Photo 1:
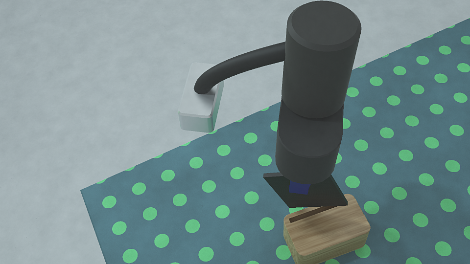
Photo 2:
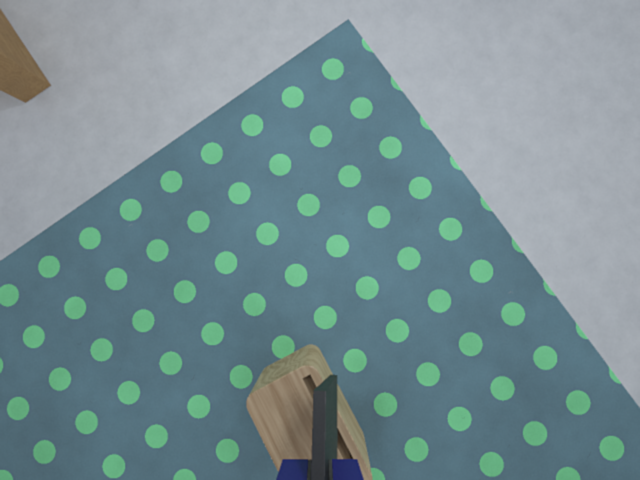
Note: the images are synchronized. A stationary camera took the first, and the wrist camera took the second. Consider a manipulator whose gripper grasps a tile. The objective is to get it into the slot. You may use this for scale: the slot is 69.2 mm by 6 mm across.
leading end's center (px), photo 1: (317, 204)
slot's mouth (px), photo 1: (317, 210)
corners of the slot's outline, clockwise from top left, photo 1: (288, 218), (343, 198), (346, 203), (290, 223)
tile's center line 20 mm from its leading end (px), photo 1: (312, 197)
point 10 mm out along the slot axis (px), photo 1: (318, 207)
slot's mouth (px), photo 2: (331, 425)
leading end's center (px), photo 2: (333, 437)
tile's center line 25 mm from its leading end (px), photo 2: (330, 451)
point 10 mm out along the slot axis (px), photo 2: (331, 435)
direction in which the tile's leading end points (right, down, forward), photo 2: [0.11, 0.38, 0.92]
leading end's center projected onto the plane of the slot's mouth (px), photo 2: (333, 424)
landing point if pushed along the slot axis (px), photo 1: (317, 209)
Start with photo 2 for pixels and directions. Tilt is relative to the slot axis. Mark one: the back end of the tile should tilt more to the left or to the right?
right
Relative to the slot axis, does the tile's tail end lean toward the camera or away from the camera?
toward
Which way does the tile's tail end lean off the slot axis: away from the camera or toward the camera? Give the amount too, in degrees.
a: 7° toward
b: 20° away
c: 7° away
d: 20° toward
d
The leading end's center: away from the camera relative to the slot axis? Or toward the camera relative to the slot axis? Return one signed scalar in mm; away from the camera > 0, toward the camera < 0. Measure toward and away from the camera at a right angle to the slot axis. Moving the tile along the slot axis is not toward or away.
0
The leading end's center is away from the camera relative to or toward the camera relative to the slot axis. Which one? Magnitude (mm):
0 mm
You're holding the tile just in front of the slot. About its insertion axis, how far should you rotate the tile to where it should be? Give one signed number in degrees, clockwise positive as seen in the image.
-28°
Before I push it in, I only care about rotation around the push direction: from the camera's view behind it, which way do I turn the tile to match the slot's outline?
Counterclockwise
